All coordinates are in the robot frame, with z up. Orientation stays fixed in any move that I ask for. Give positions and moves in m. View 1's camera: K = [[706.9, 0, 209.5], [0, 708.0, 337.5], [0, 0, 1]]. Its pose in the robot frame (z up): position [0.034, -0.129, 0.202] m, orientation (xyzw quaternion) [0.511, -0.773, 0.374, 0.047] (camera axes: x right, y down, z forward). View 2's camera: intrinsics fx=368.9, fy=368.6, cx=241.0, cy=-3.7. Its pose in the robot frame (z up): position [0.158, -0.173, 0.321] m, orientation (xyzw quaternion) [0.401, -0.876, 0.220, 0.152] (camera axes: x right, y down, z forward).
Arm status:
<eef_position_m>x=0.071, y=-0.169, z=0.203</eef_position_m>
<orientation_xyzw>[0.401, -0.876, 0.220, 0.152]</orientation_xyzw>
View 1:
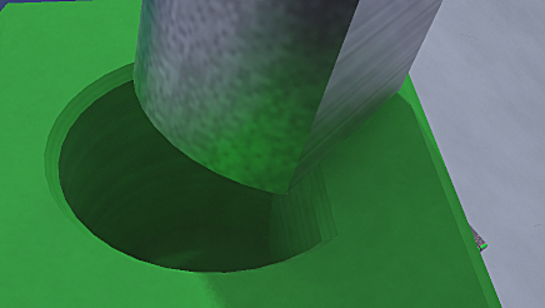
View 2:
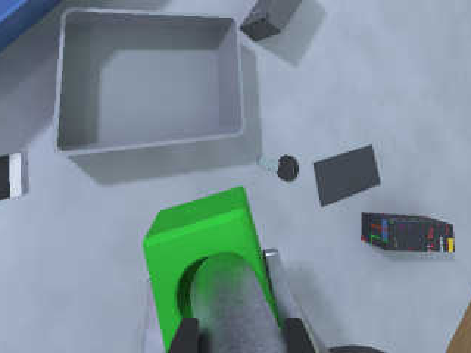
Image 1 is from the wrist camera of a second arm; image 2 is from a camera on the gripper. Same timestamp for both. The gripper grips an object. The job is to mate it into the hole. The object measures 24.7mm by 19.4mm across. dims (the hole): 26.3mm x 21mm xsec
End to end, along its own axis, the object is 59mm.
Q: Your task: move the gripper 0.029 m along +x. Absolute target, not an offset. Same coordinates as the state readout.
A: x=0.100, y=-0.169, z=0.203
